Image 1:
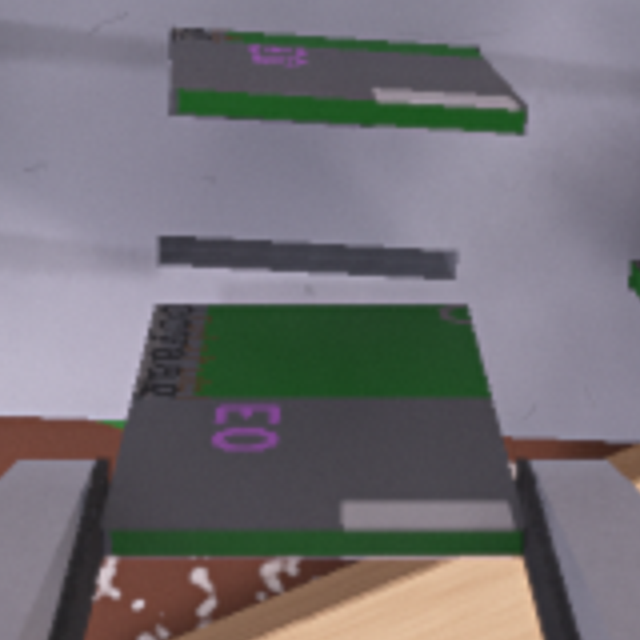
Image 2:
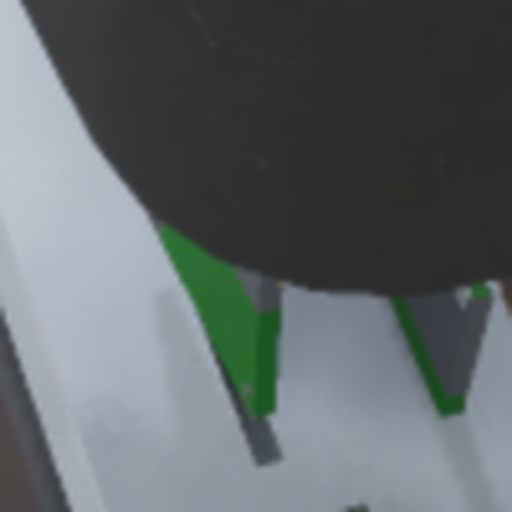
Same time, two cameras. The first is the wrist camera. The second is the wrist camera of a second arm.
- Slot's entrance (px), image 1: [308, 258]
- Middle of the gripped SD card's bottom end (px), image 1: [311, 314]
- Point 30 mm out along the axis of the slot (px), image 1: [343, 420]
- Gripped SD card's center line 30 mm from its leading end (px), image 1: [312, 524]
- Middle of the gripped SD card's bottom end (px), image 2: [207, 308]
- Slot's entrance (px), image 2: [224, 345]
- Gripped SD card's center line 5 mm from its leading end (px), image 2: [208, 275]
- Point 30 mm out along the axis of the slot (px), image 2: [253, 157]
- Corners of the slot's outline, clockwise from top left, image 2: [167, 236], [194, 229], [284, 460], [256, 467]
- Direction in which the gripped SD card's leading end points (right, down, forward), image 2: [-0.01, 0.65, 0.76]
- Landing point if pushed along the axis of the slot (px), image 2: [201, 350]
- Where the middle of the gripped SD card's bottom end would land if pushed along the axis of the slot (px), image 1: [304, 282]

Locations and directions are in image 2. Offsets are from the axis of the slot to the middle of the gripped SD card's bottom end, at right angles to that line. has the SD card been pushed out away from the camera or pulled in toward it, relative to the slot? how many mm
pulled in toward the camera, 0.8 mm

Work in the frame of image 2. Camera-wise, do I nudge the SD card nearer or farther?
farther

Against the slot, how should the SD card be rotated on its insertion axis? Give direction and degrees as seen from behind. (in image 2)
Clockwise 5°

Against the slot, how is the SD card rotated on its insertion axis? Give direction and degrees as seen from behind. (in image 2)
Anticlockwise 5°

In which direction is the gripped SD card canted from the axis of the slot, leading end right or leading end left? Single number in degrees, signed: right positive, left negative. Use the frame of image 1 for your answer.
4

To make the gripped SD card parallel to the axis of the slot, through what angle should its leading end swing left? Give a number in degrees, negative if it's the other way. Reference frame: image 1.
4

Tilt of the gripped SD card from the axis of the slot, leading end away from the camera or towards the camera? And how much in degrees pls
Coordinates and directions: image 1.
Towards, 1 deg

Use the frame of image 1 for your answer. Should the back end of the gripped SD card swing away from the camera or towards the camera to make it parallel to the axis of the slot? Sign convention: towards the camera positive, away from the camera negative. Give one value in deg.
1
